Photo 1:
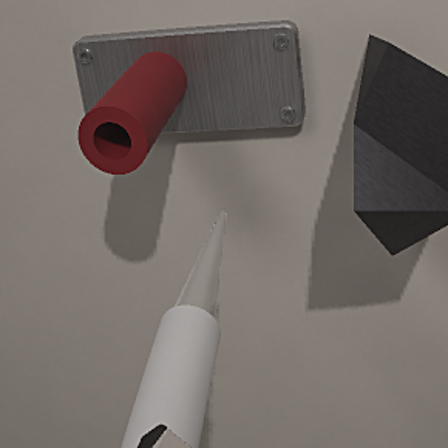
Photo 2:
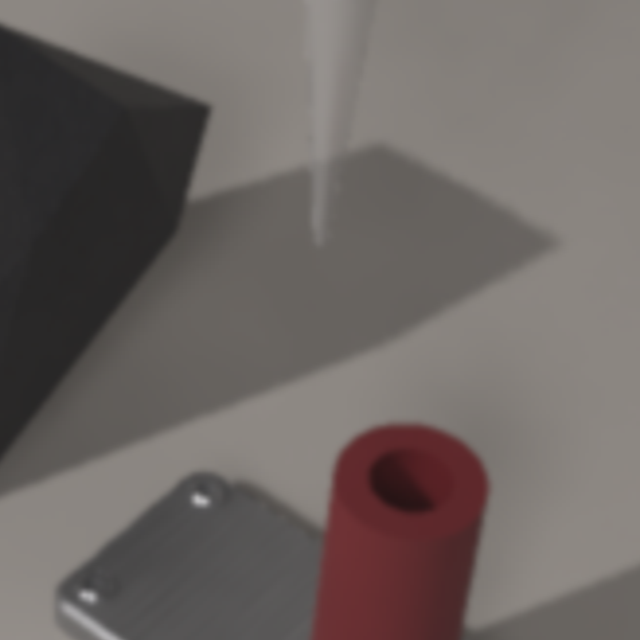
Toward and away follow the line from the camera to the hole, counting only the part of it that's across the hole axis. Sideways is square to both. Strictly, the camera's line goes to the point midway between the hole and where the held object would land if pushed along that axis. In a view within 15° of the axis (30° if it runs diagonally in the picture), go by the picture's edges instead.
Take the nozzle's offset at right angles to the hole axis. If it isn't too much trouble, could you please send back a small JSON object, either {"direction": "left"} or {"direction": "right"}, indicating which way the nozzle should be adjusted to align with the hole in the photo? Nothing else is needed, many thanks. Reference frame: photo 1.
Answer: {"direction": "left"}

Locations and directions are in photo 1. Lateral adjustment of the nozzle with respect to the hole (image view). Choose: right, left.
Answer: Left

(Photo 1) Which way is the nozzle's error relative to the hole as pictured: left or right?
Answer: Right
